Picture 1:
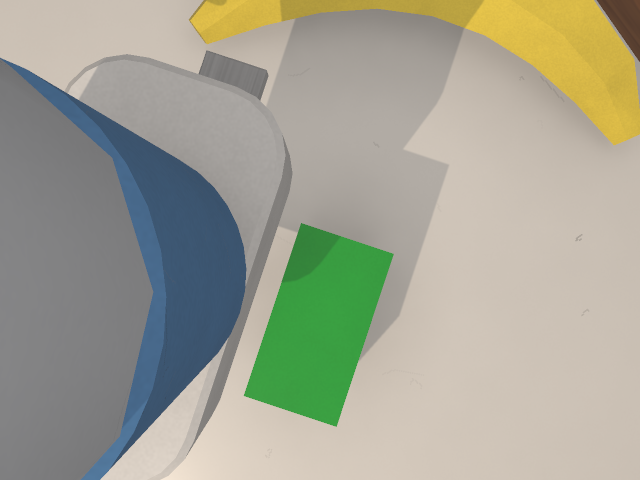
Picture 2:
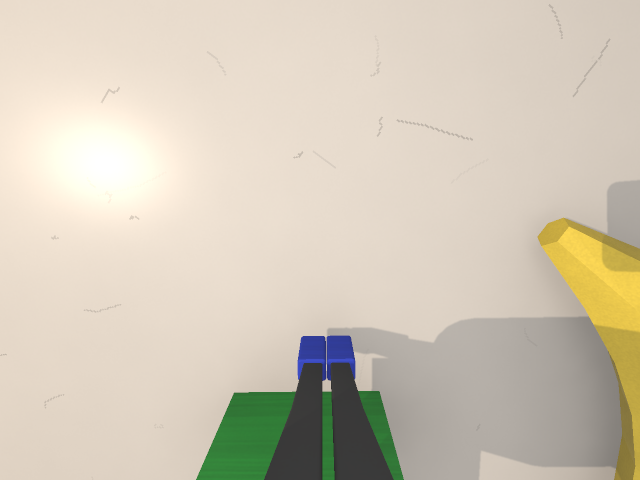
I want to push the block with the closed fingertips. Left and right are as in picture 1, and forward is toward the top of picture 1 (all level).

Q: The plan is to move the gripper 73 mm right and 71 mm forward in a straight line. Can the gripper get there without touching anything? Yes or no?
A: Yes
